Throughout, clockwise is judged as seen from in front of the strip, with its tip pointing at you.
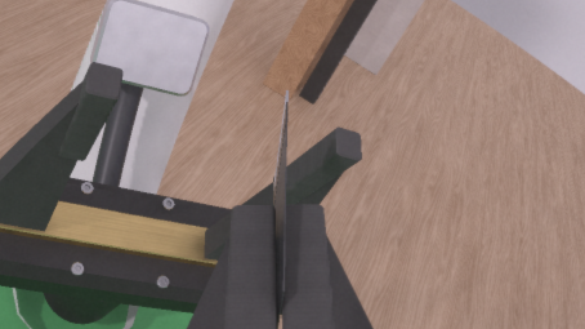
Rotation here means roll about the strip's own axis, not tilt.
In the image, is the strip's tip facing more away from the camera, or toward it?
away
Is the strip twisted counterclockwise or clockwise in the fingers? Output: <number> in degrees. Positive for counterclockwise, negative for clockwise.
6
